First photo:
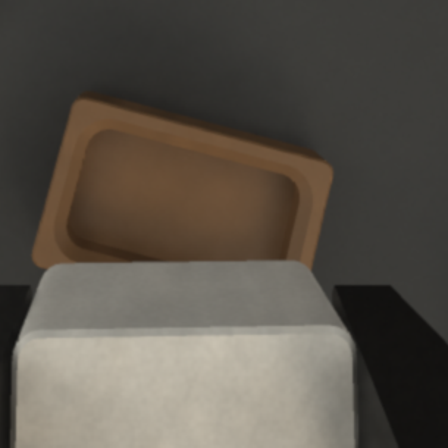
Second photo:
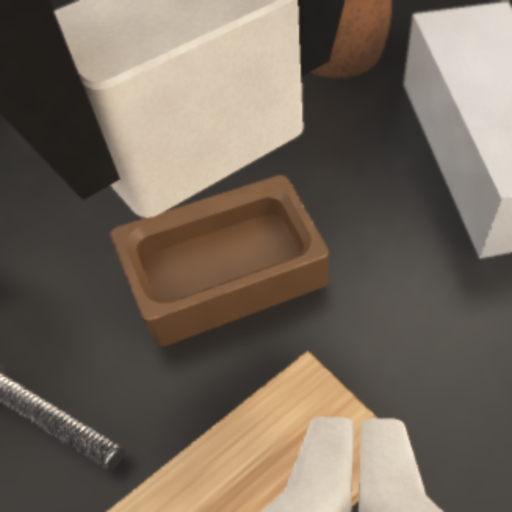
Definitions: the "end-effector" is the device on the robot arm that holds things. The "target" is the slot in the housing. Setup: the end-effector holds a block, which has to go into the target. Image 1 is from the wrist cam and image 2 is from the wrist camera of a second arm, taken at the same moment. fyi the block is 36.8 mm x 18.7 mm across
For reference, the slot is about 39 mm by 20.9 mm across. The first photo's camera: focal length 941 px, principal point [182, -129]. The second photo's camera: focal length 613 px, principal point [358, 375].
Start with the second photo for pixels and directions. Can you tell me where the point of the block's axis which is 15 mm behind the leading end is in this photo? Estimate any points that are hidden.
[186, 77]

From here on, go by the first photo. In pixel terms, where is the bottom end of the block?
[177, 333]

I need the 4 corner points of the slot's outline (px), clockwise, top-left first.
[92, 125], [306, 182], [278, 303], [59, 245]

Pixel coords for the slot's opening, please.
[184, 213]

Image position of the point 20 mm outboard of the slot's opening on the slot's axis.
[189, 242]

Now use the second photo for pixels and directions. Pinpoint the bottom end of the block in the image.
[202, 147]

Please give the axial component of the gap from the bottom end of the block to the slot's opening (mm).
37 mm

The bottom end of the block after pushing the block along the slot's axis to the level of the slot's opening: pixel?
[229, 265]

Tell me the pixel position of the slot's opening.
[219, 241]

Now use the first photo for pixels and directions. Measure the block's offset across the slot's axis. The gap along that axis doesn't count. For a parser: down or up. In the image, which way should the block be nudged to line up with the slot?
up

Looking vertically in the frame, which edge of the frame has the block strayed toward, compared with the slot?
The bottom edge

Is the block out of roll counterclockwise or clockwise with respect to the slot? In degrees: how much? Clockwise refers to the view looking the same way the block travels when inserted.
counterclockwise, 14.8°

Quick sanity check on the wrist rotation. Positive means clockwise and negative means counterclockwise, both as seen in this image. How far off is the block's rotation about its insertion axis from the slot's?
-14.8°

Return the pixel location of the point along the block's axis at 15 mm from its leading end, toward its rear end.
[181, 377]

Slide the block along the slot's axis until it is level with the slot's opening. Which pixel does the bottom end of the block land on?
[170, 259]

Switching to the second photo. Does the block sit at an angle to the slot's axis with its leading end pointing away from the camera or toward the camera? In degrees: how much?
0.0°

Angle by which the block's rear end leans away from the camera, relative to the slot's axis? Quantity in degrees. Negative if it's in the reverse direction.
0.0
